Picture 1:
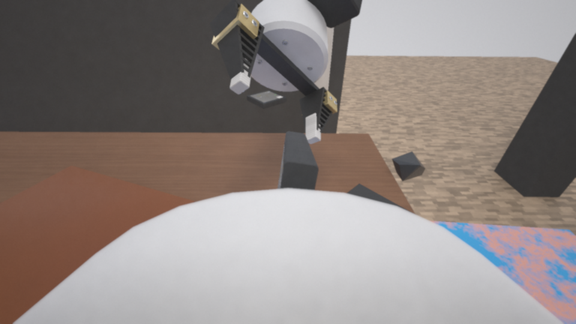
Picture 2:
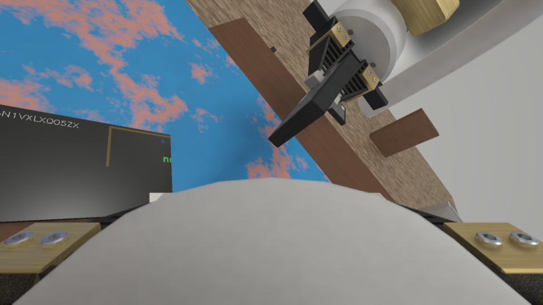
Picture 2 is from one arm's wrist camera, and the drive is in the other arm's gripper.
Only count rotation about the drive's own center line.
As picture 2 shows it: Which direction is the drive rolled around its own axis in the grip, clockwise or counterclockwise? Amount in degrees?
9° counterclockwise
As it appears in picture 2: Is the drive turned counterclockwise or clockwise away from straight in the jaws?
counterclockwise
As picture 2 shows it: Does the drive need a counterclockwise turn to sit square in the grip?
no
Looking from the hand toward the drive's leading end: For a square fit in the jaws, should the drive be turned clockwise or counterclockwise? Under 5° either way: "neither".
counterclockwise
